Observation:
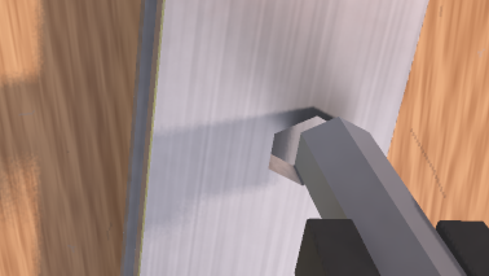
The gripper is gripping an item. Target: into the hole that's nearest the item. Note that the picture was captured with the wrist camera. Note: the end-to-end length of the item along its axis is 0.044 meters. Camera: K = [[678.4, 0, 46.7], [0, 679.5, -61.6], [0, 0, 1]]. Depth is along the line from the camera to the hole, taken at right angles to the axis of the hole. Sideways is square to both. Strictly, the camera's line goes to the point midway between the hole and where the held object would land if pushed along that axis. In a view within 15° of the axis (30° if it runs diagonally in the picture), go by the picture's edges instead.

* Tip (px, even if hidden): (329, 145)
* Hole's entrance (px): (309, 151)
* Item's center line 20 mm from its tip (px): (373, 219)
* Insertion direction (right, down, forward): [0.01, -0.40, 0.92]
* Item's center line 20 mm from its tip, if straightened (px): (371, 219)
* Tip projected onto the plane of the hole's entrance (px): (324, 135)
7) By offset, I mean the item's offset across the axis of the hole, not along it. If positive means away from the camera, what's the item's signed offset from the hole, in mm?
-2.7 mm
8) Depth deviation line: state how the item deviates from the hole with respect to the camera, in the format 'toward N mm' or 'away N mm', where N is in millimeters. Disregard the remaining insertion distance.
toward 2.7 mm
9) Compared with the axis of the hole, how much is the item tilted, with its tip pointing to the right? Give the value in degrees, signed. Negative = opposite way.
-1
